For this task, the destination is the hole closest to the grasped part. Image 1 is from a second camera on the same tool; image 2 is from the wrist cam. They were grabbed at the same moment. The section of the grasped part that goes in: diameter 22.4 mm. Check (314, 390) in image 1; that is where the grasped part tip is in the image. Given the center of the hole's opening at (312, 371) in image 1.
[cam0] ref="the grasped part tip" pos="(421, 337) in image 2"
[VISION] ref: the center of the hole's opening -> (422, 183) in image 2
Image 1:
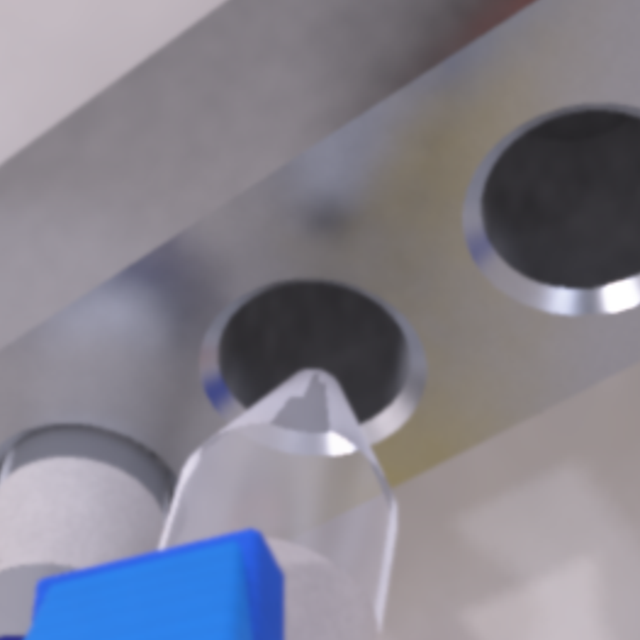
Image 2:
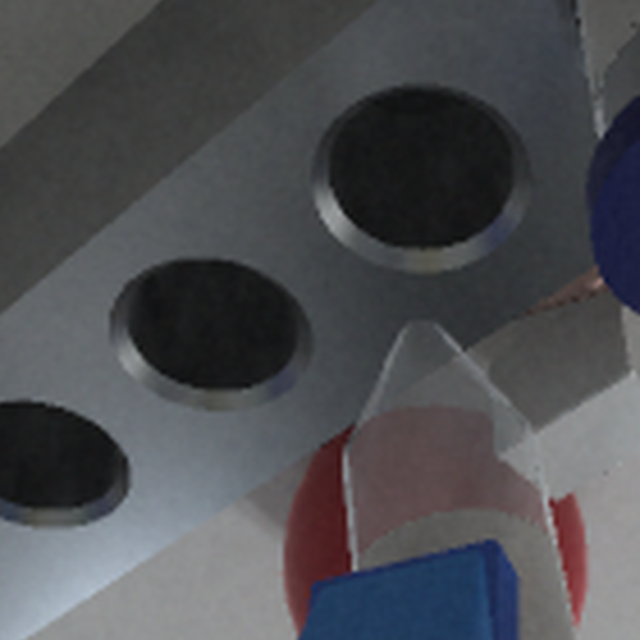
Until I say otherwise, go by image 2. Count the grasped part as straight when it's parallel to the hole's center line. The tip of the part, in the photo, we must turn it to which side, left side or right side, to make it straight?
right
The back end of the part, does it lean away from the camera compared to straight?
Yes
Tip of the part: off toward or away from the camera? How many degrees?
Toward, 3°
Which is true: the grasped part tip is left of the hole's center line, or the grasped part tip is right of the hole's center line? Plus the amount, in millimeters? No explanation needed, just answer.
1 mm left
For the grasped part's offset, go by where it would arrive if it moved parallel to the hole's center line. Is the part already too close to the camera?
No
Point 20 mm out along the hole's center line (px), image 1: (303, 485)
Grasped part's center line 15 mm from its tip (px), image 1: (294, 477)
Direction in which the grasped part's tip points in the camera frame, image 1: [0.16, -0.68, 0.71]
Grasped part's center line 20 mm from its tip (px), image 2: (440, 459)
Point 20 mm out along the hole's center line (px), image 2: (424, 287)
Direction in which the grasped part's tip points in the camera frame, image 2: [-0.14, -0.80, 0.58]
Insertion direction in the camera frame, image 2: [-0.05, -0.78, 0.63]
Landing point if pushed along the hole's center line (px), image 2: (419, 254)
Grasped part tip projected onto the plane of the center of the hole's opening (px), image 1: (321, 299)
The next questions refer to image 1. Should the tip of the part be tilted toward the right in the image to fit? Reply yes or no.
no
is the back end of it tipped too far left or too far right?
left
